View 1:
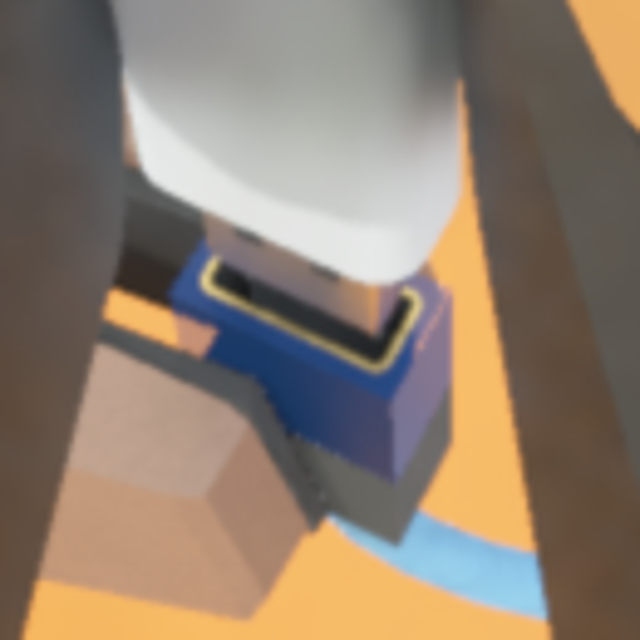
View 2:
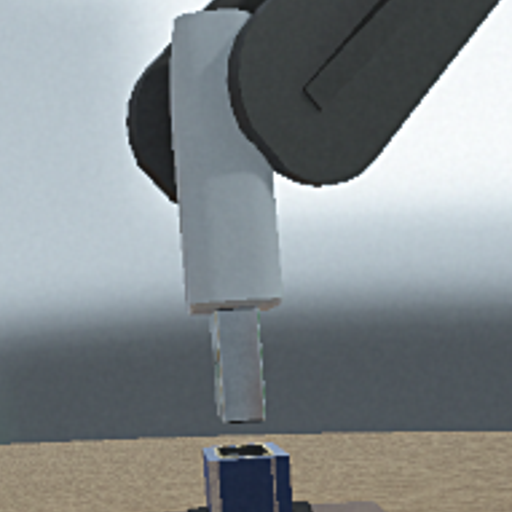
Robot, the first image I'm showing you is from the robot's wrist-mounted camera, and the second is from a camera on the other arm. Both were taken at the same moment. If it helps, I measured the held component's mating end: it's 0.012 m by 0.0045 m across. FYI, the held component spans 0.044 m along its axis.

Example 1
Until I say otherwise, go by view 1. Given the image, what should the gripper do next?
It's lined up and straight, so push it straight in.
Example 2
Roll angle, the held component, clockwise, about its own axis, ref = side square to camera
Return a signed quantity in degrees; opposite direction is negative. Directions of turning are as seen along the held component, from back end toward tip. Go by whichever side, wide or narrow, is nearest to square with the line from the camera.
+34
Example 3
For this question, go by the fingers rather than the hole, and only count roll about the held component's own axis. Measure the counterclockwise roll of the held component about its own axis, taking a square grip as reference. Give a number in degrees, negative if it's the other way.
-32
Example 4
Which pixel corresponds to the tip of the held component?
[308, 266]
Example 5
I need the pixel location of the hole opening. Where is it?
[311, 292]
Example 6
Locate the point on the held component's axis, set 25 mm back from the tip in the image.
[288, 55]
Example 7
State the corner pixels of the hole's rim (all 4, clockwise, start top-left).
[244, 218], [418, 300], [380, 368], [204, 283]
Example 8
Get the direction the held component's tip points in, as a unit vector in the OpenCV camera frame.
[0.02, 0.64, 0.77]
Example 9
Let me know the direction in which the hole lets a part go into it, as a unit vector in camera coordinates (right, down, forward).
[0.01, 0.64, 0.77]
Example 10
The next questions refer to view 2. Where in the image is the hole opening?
[242, 451]
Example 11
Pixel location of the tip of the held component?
[240, 419]
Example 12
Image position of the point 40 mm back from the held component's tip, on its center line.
[212, 64]
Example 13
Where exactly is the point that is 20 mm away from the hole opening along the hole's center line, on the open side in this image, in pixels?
[230, 269]
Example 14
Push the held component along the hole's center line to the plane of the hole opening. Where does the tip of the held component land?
[242, 451]
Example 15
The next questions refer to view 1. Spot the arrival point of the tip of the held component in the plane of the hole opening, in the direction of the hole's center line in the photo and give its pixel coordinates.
[311, 291]
